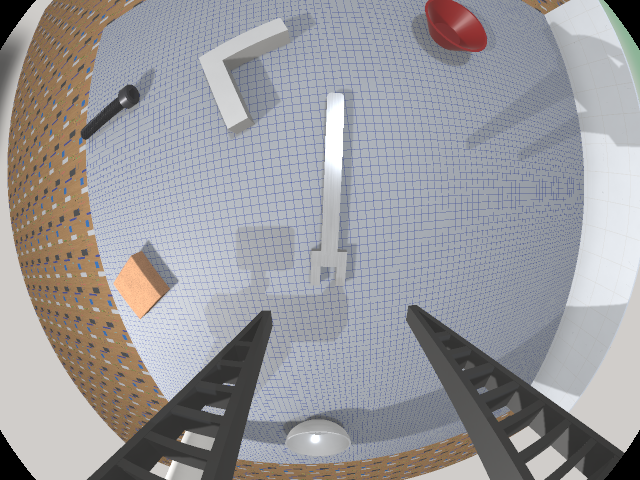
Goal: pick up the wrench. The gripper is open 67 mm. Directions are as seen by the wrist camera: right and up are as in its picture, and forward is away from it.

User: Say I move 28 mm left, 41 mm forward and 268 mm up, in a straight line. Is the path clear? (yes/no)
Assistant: yes
